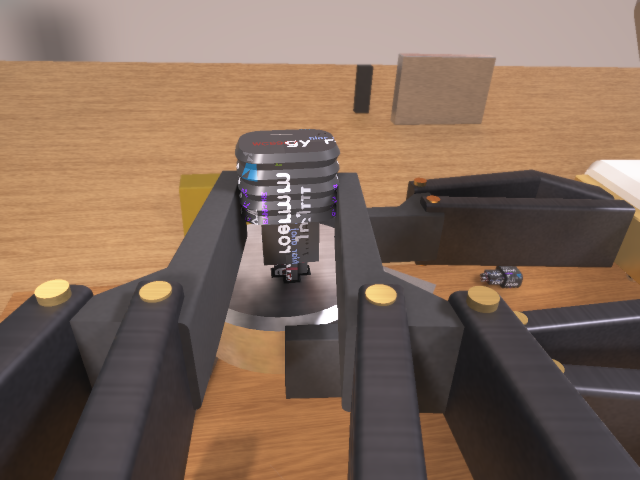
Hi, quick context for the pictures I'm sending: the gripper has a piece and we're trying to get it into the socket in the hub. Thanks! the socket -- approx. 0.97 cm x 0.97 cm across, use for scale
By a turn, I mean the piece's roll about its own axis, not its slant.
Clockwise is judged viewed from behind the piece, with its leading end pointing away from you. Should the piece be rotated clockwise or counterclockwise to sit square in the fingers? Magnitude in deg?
Clockwise, 8°

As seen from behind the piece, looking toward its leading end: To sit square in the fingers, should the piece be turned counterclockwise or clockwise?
Clockwise

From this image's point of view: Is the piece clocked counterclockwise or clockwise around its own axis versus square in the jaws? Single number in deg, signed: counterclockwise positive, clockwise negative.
8
